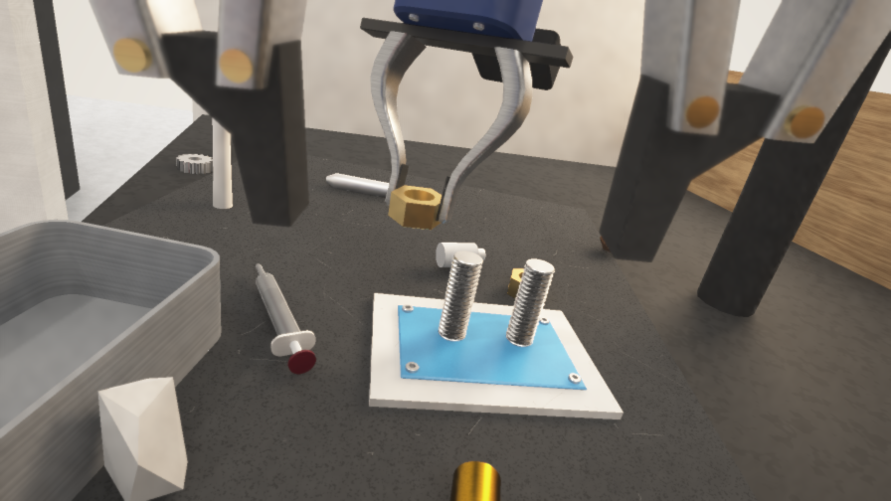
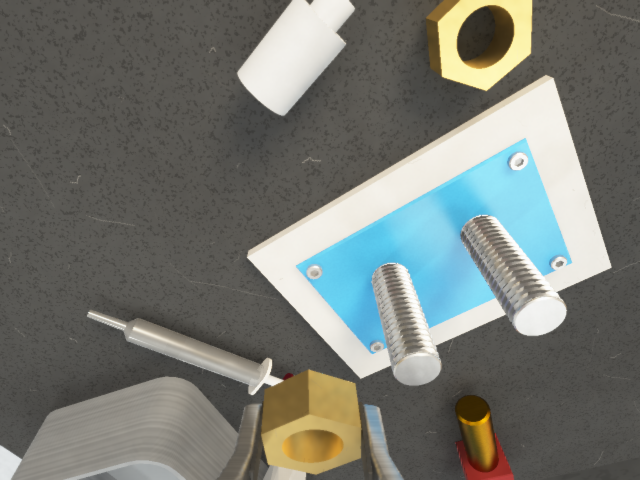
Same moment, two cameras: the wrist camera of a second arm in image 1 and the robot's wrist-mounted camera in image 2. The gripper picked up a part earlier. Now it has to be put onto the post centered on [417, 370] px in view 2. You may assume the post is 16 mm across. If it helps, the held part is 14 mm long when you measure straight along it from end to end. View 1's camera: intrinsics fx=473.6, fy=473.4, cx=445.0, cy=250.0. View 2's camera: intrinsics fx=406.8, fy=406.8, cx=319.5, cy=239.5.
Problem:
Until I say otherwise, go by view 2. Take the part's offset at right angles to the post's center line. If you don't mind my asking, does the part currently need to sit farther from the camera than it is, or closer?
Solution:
farther
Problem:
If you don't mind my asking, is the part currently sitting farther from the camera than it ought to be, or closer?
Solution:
closer
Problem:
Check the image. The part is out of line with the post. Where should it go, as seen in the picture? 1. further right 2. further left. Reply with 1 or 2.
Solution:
1
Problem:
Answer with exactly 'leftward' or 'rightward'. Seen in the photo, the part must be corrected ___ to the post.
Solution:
rightward
